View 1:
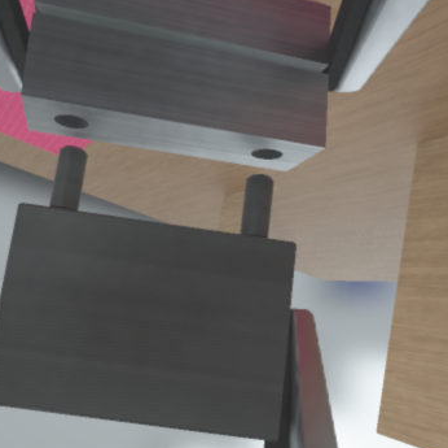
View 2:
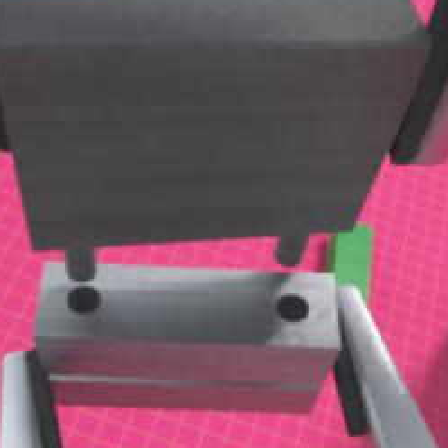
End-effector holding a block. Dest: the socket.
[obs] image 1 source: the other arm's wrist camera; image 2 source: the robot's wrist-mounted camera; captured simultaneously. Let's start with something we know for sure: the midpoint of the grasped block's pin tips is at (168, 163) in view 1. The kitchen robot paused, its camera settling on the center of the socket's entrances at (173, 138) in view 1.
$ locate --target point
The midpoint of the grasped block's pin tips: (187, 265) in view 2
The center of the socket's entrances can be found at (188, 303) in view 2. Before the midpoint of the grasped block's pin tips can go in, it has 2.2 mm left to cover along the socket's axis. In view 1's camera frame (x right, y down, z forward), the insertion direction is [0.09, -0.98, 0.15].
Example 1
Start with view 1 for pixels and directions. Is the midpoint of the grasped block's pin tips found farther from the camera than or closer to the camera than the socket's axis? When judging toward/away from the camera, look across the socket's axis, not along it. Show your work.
View 1: leading end at (168, 163), socket at (173, 138)
View 2: leading end at (187, 265), socket at (188, 303)
Let g be the gap along the axis, d the offset away from view 1's camera, and s the offset to the right in view 1
s ≈ -0.5 mm
In view 1 it looks 3.9 mm out along the axis: 0.94 g + 0.35 d = 3.9
In view 2 it looks 5.6 mm out along the axis: 0.56 g + 0.82 d - 0.16 s = 5.6
Solving: g = 2.2 mm, d = 5.2 mm
Answer: Farther
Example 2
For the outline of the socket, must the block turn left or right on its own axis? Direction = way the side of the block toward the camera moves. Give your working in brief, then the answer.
Across its leading end, its midline runs from (60, 147) to (273, 178)
Matched to the socket, that would run from (59, 140) to (267, 183)
So it's rolled about 10° left
Answer: Right
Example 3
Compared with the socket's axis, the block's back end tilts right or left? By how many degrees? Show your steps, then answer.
Leading end at (168, 163)
30 mm back along its center line: (140, 354)
If it were straight, that would be at (150, 355)
The difference has a component of 10.1 px left
At about 6.66 px/mm, that's 10.1 / 6.66 = 1.5 mm
Its back end leans asin(1.5 / 30) = 3° that way, so its leading end points right
Answer: Left, 3 degrees
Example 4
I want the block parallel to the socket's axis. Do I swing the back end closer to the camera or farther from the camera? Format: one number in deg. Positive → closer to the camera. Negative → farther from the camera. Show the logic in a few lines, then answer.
If it were straight, the block would be seen about 72° from end-on
It's seen about 72° from end-on
Its back end leans 72 - 72 = 0°
Answer: 0
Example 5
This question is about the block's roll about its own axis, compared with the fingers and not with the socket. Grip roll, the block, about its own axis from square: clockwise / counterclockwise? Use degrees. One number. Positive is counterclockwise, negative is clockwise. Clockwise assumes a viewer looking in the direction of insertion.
10
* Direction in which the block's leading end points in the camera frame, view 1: [0.13, -0.98, 0.17]
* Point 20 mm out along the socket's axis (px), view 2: (192, 209)
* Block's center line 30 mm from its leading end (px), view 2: (208, 93)
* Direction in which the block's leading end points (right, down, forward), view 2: [-0.10, 0.49, 0.87]
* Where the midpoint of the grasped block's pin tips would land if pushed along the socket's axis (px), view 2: (186, 274)
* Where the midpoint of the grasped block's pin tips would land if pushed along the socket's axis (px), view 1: (169, 150)
